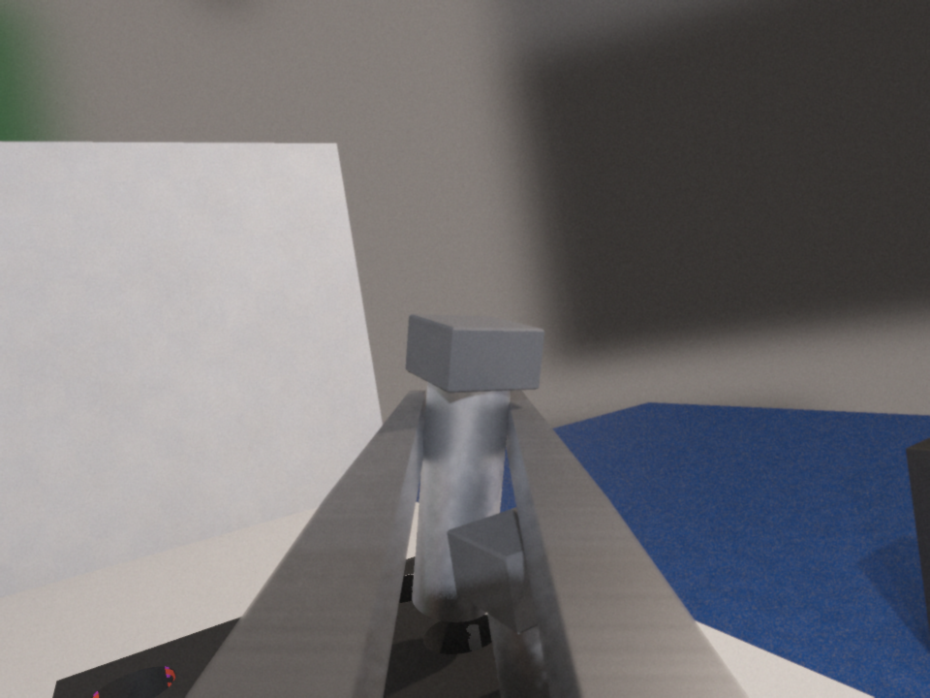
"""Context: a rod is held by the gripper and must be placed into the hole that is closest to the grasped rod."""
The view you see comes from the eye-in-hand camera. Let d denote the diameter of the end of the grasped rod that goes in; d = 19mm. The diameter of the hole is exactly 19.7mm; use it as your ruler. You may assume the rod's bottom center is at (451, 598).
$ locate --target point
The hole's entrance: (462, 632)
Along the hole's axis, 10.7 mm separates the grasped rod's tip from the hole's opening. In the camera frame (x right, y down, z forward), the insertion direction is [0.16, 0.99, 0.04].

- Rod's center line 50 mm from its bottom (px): (468, 395)
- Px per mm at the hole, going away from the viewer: 2.0
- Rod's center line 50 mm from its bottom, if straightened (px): (418, 393)
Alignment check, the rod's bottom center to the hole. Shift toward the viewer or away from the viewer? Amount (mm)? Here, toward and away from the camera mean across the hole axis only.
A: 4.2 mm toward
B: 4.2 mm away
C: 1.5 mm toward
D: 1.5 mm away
B
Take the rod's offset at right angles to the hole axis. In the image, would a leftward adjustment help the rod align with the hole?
No
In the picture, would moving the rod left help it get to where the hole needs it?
No
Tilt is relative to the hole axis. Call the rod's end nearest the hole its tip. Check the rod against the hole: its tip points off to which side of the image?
Left
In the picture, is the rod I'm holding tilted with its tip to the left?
Yes
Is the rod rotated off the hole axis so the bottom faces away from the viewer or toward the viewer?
Away
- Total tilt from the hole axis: 15°
